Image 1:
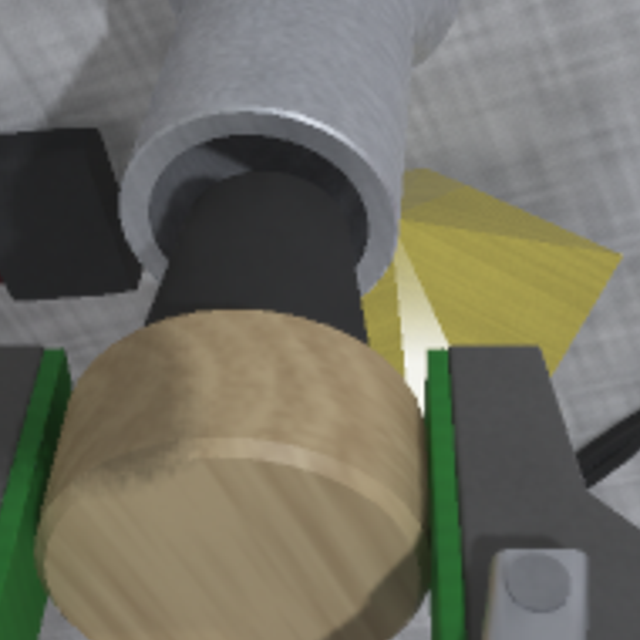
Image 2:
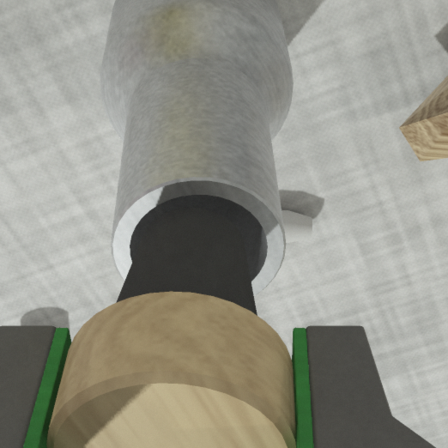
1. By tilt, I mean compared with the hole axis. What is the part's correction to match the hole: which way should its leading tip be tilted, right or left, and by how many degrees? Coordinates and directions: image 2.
Left, 4 degrees
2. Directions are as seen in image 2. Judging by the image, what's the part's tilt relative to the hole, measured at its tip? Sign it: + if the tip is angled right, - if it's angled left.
4°
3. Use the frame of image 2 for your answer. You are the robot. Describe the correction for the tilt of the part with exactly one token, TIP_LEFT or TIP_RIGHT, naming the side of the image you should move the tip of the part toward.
TIP_LEFT
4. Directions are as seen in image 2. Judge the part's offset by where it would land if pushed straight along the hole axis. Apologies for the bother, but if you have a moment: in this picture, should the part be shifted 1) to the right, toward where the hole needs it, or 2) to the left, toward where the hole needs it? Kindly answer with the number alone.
1
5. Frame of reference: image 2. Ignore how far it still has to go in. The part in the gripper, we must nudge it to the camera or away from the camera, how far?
Away from the camera, 1.0 mm.
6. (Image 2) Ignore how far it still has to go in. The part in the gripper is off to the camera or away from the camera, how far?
To the camera, 1.0 mm.
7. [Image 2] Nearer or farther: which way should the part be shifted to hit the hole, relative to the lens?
Farther
